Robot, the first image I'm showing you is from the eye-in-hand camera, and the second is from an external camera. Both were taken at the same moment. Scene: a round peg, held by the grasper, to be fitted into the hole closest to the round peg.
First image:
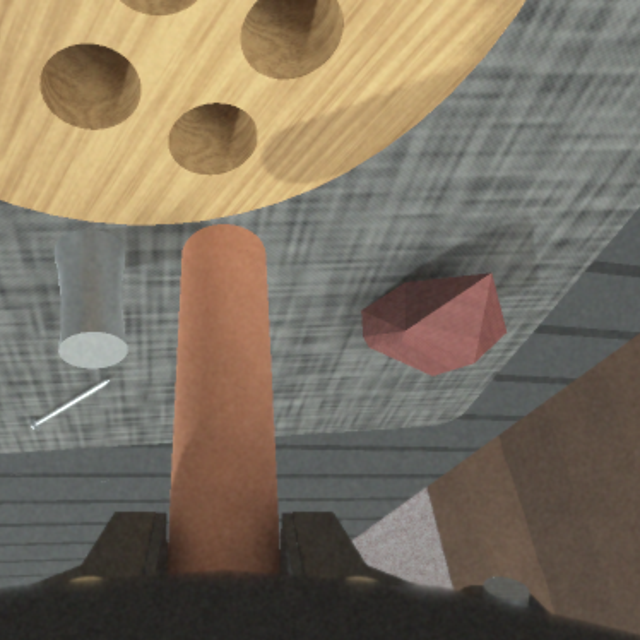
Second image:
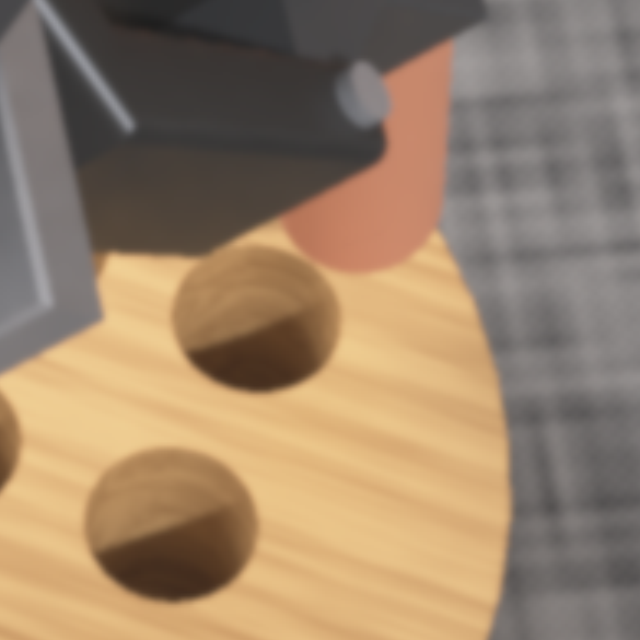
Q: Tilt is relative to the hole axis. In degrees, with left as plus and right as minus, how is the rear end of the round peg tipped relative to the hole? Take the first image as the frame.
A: +6°
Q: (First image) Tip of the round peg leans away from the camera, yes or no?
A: Yes
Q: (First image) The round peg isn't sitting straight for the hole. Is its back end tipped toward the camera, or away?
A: Toward
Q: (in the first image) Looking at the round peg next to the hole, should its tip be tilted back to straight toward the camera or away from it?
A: Its tip should be tilted back toward the camera.
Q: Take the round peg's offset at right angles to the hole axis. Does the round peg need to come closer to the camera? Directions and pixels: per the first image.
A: Yes.
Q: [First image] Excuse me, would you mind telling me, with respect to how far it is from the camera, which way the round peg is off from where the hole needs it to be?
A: Too far from the camera
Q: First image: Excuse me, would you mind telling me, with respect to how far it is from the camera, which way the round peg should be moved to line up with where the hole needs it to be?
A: Nearer the camera
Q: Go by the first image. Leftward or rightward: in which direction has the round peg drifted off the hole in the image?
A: Leftward
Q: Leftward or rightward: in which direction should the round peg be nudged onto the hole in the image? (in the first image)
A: Rightward
